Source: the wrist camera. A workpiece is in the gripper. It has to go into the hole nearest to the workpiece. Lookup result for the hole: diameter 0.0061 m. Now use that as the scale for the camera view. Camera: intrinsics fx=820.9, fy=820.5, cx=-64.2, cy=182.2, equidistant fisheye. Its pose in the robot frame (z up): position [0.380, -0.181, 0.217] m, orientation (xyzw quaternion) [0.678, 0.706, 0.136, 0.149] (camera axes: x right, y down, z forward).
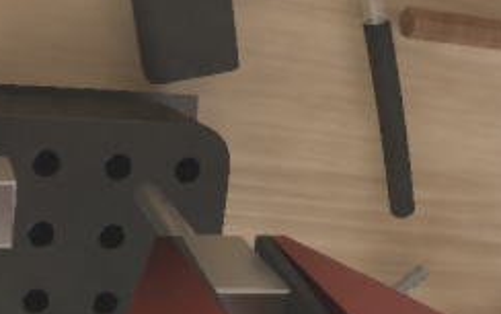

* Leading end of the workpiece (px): [146, 194]
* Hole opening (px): [119, 167]
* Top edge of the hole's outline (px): [119, 154]
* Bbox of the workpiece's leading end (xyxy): [134, 182, 159, 206]
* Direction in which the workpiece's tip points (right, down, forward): [0.02, -0.28, 0.96]
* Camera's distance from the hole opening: 19.2 cm
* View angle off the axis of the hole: 16°
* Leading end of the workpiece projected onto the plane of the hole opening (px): [132, 178]
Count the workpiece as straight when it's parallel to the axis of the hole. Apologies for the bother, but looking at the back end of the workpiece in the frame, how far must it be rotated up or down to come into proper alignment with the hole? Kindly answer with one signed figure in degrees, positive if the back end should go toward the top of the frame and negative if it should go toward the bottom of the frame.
+3°
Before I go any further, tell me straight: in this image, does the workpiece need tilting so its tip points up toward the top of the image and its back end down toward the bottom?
No
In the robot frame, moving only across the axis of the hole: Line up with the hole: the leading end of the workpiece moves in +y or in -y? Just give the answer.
-y
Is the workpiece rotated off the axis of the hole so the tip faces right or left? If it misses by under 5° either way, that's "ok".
ok
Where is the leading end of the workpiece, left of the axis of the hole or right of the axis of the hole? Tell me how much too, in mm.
Right, 3 mm
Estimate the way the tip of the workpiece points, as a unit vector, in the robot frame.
[0.13, 0.00, -0.99]
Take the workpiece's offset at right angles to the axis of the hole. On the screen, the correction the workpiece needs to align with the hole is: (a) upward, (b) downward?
(a) upward
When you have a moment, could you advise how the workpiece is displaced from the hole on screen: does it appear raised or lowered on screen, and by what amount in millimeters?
Lowered, 3 mm
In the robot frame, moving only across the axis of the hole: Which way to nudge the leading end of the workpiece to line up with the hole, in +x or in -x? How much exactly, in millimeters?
-x, 3 mm
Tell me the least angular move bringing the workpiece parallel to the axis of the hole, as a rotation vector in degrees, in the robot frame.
[0, -3, 0]
